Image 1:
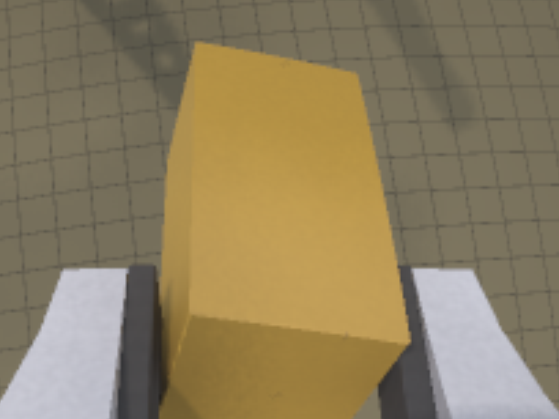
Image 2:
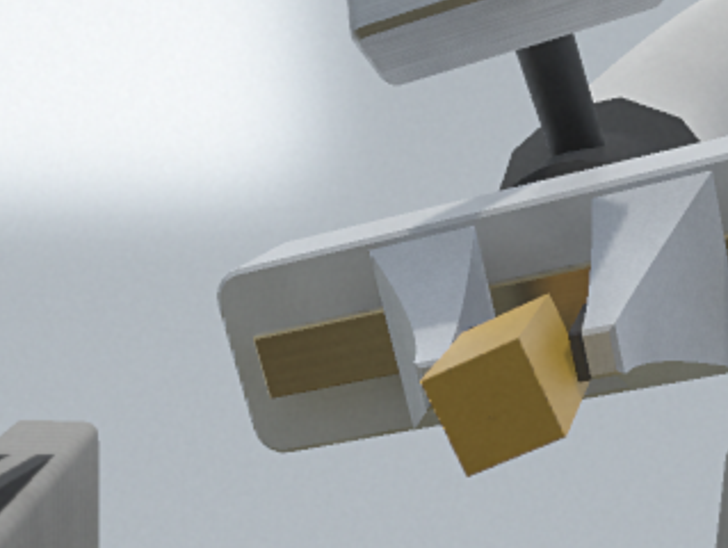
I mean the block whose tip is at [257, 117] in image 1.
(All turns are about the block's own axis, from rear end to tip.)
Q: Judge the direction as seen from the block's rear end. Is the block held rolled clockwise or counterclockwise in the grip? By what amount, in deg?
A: clockwise, 13°

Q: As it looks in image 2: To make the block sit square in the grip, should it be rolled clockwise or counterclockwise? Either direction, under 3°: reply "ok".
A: clockwise
